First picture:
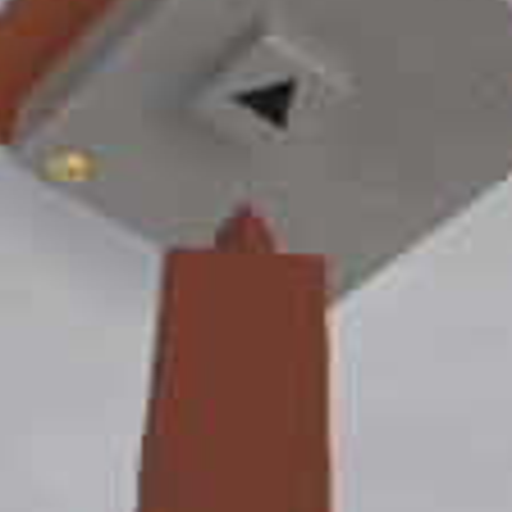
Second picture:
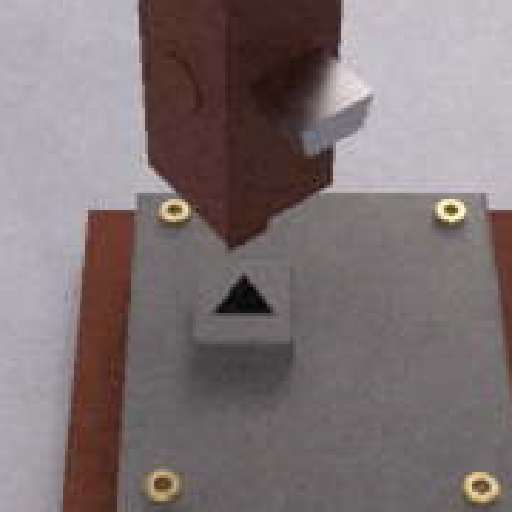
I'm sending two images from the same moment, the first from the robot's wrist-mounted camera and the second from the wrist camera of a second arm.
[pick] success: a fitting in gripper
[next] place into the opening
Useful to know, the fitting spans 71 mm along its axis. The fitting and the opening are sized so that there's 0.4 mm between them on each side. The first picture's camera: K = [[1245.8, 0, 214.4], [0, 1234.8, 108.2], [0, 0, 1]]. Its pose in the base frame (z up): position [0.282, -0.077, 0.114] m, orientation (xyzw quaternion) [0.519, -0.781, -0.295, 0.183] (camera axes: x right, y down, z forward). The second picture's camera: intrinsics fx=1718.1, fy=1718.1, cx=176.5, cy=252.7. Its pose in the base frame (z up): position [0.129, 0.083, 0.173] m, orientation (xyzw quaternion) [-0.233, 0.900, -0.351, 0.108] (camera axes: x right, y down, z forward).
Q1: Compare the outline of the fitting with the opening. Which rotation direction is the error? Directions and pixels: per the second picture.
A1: Counterclockwise
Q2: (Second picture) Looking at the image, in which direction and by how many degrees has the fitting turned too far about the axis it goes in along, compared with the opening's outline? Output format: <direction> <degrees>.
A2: counterclockwise 37
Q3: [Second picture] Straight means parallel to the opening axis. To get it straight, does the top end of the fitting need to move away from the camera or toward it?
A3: Away
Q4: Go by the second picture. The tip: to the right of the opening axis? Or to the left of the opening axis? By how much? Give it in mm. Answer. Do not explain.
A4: 0.5 mm left
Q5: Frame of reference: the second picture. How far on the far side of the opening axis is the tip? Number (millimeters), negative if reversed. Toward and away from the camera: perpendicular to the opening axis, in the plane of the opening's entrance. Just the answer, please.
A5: -3.6
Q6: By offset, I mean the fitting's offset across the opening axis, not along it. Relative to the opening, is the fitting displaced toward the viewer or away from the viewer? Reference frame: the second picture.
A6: Toward the viewer
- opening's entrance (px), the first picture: (269, 102)
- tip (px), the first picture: (245, 221)
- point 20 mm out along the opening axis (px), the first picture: (272, 232)
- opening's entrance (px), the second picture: (244, 300)
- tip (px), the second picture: (239, 233)
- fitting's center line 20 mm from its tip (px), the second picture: (239, 115)
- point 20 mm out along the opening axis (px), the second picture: (243, 189)
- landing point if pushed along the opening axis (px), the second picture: (239, 321)
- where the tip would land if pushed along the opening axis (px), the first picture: (245, 118)
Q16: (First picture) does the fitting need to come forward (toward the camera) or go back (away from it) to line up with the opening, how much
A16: forward, 2.4 mm
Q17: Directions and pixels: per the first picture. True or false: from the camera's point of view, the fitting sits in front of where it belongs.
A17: False
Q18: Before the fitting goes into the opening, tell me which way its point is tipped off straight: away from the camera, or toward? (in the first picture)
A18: Toward
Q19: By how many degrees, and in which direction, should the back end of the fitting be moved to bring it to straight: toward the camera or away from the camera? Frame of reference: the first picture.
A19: 2°, toward the camera
